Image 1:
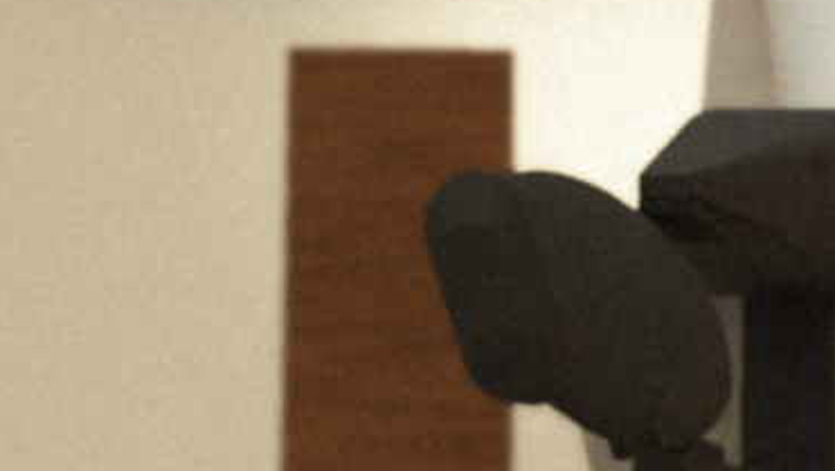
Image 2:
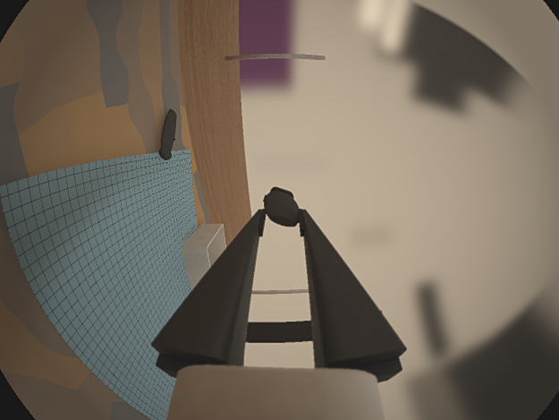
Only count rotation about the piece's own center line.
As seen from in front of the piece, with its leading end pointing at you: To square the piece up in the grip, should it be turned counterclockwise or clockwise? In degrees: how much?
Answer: Clockwise, 20 degrees
